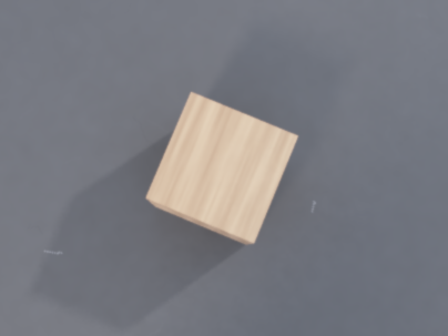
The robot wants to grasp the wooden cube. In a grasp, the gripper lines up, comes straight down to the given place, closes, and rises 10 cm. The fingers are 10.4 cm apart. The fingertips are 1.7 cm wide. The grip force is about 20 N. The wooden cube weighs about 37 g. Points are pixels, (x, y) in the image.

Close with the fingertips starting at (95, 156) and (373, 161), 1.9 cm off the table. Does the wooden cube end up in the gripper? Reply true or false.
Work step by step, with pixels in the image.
Way in: clear.
The fingers overlap it by 2.1 cm from their tips.
Width at the pads: 4.7 cm
Once gripped, the pads press on it about 5° from head-on.
Weight: about 37 g
Center of mass: (220, 174), 0.8 cm horizontally from the middle of where it's gripped
The pads can hold that.
Answer: true
